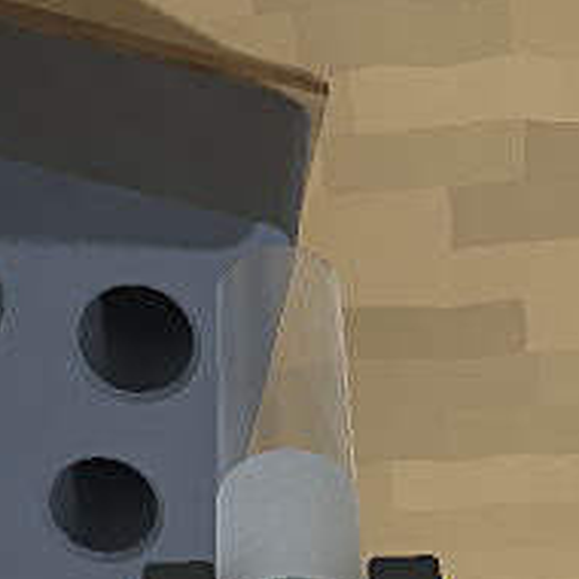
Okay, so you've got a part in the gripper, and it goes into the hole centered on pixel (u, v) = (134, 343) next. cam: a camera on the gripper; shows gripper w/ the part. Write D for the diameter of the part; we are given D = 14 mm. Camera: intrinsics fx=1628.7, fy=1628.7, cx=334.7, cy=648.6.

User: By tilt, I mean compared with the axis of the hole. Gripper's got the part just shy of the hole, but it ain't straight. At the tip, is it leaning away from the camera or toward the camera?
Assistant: Toward
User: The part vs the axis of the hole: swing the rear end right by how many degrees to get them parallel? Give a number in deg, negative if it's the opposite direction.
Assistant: -7.7
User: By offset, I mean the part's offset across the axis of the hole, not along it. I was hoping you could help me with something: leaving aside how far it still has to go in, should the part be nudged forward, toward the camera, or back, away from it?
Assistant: back
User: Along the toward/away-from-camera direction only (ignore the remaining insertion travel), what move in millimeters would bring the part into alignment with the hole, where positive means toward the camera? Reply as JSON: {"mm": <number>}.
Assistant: {"mm": -18.8}
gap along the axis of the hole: 17.6 mm
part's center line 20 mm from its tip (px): (283, 409)
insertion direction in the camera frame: [0.02, -0.57, 0.82]
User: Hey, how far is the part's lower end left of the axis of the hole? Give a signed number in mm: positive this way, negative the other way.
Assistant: -15.3
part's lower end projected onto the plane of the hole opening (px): (285, 235)
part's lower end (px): (278, 291)
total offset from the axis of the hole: 24.2 mm
